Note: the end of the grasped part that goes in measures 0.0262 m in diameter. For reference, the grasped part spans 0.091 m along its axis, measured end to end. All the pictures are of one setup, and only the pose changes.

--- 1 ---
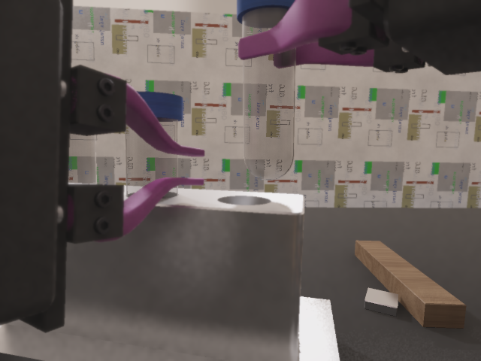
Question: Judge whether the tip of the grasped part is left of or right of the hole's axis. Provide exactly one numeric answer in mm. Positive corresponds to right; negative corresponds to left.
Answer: +12.2
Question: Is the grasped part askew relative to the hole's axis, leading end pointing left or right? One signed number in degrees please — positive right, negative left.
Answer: +1.7
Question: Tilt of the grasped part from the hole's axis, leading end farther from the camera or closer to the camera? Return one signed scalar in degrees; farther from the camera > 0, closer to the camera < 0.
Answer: +2.7
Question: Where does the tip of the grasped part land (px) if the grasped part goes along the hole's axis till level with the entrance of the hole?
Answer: x=268, y=196
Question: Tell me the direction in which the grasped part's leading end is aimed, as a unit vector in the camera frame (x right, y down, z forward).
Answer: [0.01, 0.99, 0.16]

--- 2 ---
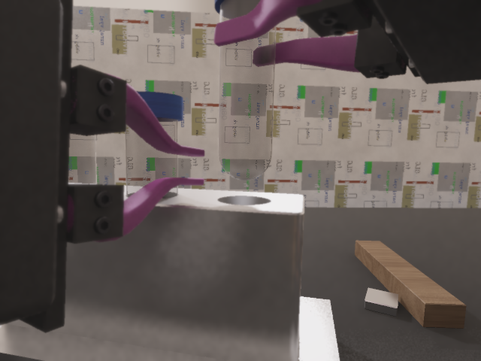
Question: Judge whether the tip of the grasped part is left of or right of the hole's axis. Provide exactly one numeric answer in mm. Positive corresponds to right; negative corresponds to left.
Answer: -0.1
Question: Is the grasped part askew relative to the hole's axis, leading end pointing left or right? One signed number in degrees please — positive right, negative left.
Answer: 0.0
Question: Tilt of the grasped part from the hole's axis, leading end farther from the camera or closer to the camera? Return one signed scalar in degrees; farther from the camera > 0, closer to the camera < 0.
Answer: 0.0
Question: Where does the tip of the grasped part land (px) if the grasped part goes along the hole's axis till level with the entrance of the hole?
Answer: x=244, y=200
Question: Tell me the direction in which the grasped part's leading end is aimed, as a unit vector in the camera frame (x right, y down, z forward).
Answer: [-0.02, 0.99, 0.11]

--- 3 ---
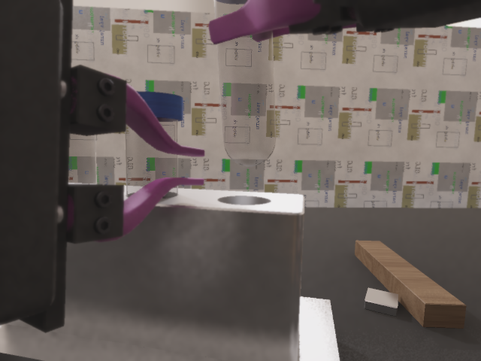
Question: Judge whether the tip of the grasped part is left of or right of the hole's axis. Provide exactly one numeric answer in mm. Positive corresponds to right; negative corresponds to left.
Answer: +2.8
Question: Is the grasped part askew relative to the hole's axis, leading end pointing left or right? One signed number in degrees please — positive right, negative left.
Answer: +4.1
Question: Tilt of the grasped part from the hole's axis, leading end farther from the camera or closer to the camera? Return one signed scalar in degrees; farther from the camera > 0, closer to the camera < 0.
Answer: +4.5
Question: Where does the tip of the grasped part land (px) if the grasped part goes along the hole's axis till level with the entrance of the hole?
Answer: x=249, y=198
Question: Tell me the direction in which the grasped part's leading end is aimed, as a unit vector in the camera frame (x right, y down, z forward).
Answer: [0.05, 0.98, 0.19]

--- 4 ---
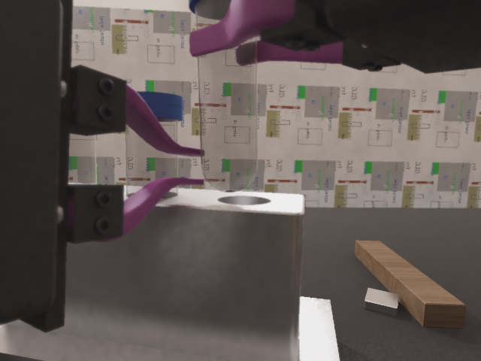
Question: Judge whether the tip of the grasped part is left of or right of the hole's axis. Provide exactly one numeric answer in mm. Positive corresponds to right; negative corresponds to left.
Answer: -7.0
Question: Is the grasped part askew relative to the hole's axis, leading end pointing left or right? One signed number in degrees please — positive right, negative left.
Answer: +2.1
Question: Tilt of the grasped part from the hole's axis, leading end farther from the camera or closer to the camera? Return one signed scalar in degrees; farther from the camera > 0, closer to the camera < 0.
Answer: +3.4
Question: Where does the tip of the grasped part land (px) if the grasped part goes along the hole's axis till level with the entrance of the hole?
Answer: x=229, y=202
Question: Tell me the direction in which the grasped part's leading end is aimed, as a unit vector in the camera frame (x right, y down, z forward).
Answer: [0.02, 0.98, 0.17]
